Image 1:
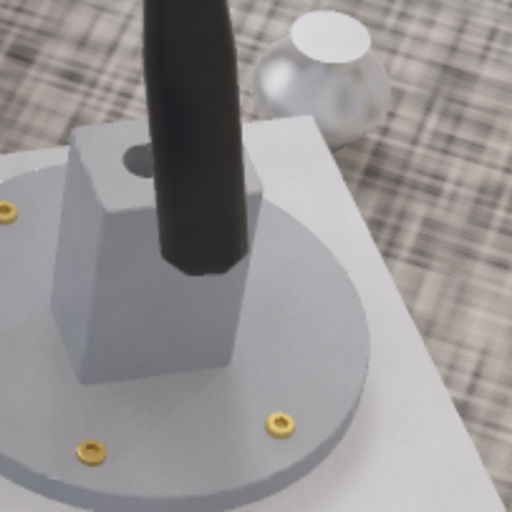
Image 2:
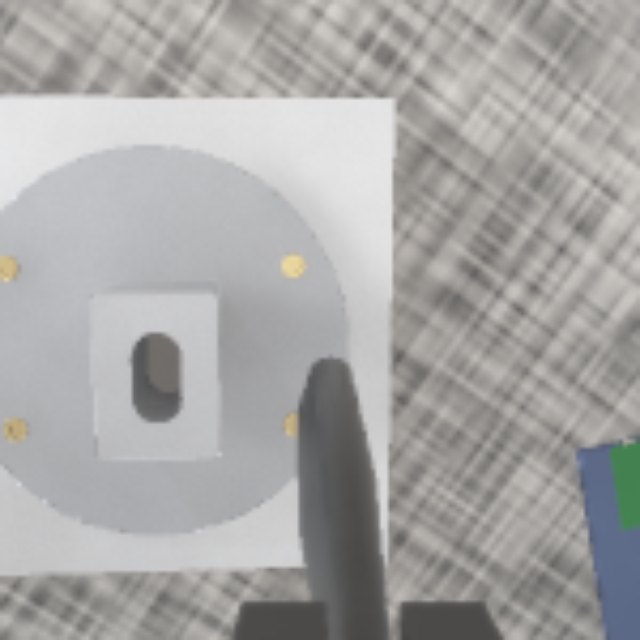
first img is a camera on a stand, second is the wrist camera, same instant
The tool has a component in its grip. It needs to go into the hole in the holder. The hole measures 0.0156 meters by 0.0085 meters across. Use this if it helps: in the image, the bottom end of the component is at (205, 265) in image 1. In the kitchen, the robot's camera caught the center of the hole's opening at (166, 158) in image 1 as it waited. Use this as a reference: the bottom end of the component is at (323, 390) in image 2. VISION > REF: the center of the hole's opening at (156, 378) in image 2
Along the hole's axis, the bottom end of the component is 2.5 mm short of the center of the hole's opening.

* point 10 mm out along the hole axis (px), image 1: (173, 116)
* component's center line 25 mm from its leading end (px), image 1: (197, 155)
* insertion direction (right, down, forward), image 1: [-0.01, 0.73, 0.69]
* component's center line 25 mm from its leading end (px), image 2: (329, 443)
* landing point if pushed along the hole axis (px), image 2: (321, 388)
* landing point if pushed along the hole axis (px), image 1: (204, 276)

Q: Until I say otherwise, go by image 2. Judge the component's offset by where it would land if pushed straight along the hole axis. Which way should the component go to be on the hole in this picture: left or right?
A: left

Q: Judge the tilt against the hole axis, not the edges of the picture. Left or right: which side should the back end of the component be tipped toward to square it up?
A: Right

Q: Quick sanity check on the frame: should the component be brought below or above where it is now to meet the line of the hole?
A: Above

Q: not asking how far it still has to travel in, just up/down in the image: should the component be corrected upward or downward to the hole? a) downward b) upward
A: b

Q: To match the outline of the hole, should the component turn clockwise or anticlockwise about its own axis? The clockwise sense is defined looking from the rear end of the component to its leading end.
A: anticlockwise

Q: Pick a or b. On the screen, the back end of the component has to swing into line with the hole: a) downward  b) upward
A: b

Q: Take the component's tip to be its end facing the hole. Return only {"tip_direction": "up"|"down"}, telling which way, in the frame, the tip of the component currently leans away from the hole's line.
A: {"tip_direction": "up"}
